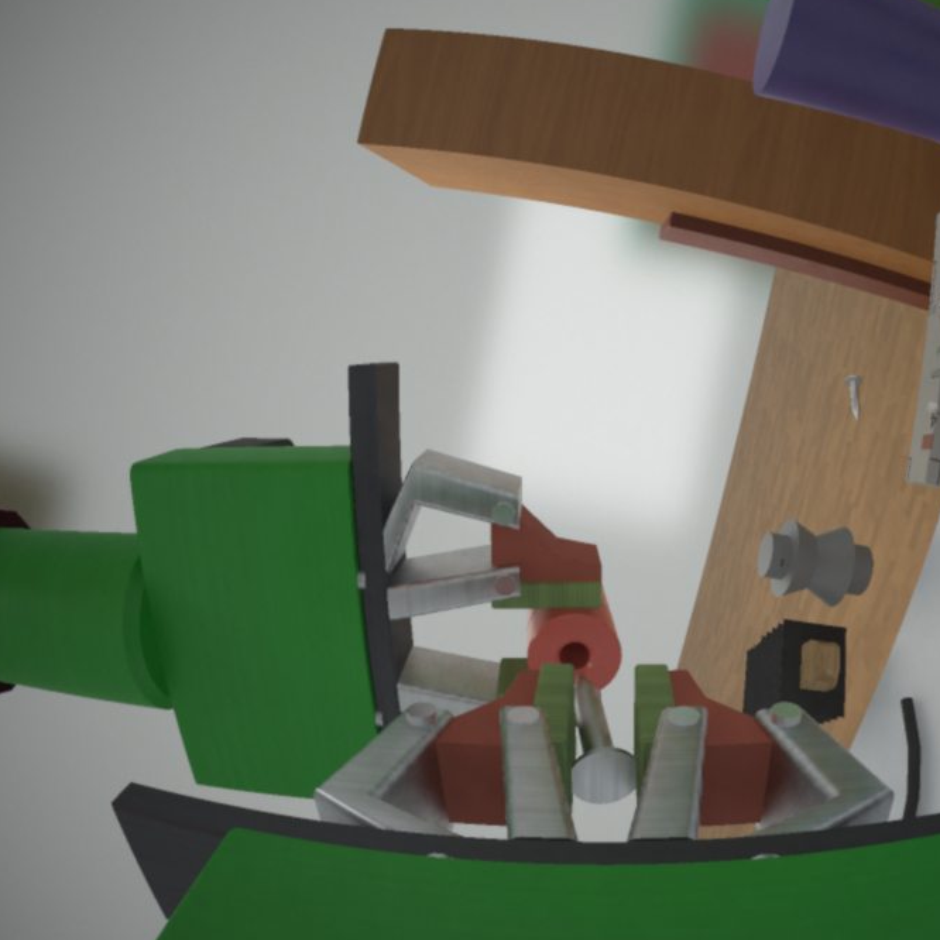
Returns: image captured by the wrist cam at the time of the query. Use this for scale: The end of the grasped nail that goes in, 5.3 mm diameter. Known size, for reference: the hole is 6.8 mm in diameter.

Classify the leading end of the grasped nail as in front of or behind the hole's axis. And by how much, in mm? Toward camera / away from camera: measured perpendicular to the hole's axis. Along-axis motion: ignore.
1.5 mm in front
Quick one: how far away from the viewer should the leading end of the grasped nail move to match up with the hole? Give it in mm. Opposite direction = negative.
1.5
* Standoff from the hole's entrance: 10.1 mm
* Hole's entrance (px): (574,658)
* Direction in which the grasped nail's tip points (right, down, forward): [-0.18, -0.29, 0.94]
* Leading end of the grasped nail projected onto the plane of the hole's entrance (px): (577,651)
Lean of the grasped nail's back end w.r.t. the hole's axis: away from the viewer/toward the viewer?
Away
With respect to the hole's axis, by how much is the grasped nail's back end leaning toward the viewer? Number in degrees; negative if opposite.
-5
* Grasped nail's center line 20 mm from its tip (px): (594,734)
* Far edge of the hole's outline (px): (577,671)
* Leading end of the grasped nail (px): (580,673)
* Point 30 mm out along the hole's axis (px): (586,734)
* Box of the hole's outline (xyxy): [559, 643, 590, 671]
